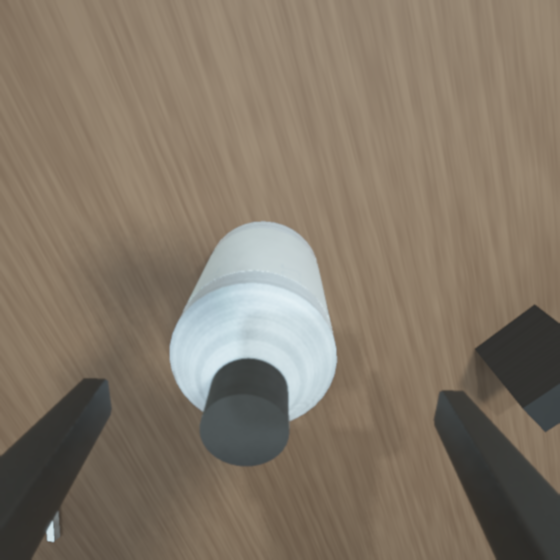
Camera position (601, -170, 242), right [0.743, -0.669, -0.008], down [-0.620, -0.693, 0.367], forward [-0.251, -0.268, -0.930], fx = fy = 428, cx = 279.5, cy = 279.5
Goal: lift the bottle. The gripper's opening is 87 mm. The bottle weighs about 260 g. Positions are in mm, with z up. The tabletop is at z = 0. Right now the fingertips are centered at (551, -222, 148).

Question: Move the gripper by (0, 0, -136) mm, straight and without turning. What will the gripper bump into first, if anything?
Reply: The bottle
